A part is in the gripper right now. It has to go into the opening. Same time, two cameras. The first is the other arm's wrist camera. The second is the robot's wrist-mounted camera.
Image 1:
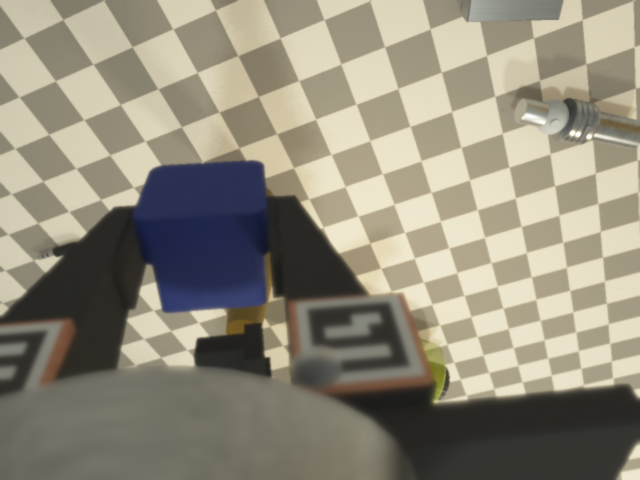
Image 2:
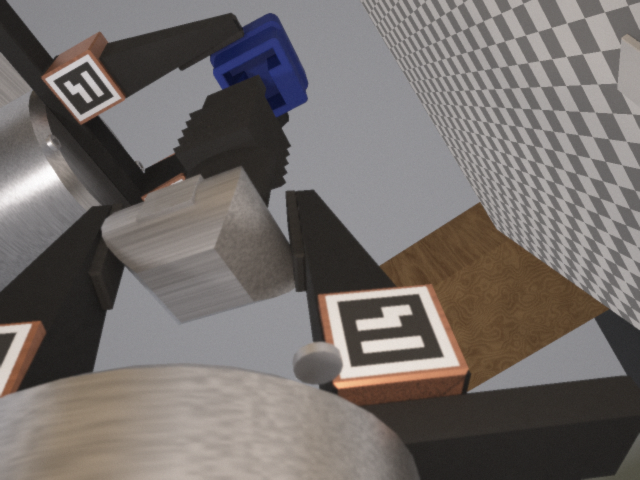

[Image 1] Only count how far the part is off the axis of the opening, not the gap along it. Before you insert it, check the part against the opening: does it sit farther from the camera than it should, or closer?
Closer
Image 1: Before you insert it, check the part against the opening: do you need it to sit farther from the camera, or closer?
Farther
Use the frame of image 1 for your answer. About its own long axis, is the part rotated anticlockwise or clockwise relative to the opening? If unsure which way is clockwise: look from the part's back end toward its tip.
Clockwise
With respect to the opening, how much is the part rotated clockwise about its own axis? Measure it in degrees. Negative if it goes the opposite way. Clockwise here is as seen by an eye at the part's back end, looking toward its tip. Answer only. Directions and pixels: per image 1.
+2
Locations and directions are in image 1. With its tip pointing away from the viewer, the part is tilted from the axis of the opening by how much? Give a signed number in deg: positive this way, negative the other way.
+9
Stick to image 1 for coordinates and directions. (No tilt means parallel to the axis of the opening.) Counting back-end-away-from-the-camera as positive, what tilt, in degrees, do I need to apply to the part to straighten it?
9 degrees
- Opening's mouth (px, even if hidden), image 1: [217, 279]
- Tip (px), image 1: [229, 342]
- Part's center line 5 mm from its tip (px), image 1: [231, 359]
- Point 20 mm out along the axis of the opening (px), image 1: [226, 344]
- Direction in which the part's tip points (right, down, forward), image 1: [-0.02, -0.92, -0.38]
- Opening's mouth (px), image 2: [261, 86]
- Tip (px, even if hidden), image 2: [247, 109]
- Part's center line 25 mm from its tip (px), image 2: [234, 155]
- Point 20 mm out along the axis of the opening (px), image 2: [263, 112]
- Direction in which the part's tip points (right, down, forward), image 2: [0.02, -0.65, 0.76]
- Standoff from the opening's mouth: 15.3 mm
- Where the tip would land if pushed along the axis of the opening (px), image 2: [246, 89]
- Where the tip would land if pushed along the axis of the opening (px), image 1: [222, 291]
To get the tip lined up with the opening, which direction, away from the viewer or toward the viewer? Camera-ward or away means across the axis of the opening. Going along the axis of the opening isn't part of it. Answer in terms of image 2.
Toward
